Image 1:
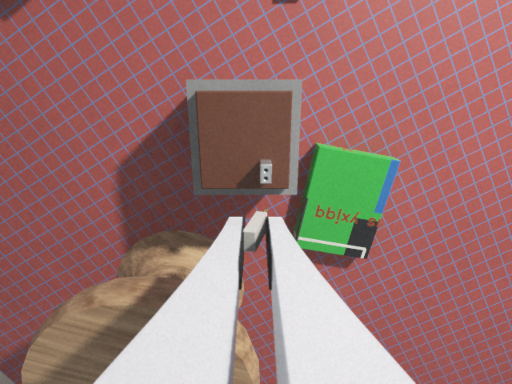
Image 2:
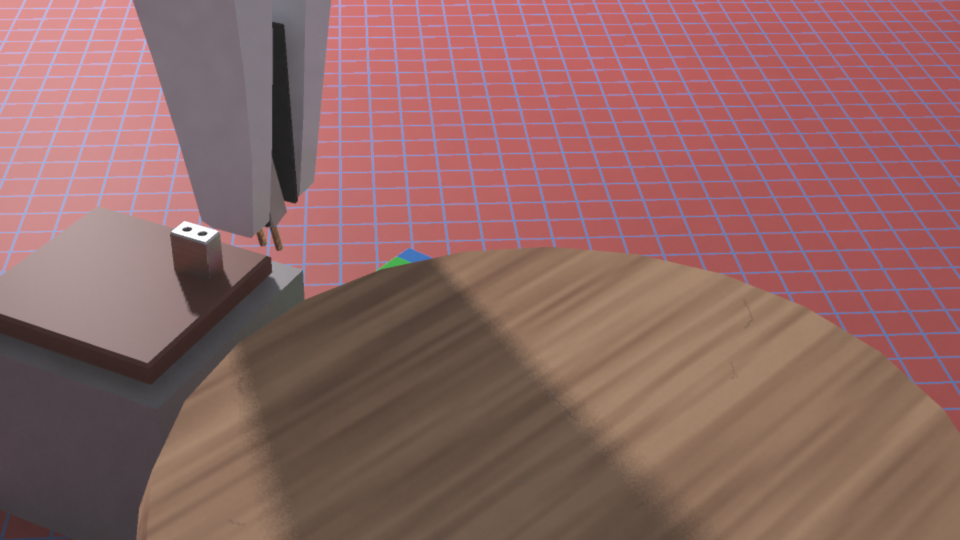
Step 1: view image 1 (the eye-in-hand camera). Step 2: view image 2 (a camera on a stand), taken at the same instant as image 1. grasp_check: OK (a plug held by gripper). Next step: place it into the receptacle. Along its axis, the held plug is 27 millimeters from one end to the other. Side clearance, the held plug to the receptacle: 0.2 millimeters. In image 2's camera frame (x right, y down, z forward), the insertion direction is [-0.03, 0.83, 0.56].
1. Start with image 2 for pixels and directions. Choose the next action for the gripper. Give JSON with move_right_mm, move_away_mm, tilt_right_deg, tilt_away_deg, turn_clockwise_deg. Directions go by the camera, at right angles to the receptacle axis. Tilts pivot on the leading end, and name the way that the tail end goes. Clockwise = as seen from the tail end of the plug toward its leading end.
{"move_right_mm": -13.8, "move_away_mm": 9.9, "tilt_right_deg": 9, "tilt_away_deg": 11, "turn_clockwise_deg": 0}
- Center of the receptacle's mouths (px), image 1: (265, 174)
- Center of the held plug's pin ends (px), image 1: (266, 213)
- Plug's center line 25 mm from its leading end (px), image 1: (250, 239)
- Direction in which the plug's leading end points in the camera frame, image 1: [0.25, -0.30, 0.92]
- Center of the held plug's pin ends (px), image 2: (271, 246)
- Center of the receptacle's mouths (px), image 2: (194, 231)
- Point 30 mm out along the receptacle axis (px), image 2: (179, 88)
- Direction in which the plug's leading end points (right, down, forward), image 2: [0.09, 0.69, 0.72]
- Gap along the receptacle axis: 2 mm
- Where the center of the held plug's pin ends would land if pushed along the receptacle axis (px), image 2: (271, 253)
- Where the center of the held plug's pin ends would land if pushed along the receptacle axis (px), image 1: (265, 212)

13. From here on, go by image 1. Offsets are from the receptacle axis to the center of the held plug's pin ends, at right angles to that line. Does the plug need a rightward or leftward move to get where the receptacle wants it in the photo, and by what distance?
Rightward, 1 mm

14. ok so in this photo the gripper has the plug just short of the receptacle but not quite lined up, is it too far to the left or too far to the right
too far to the left
